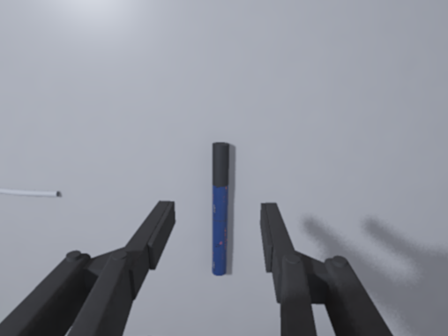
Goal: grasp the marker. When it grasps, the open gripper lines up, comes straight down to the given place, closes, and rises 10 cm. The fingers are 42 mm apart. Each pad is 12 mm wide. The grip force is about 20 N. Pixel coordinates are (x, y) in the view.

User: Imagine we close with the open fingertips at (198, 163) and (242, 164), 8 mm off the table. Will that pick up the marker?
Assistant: Yes
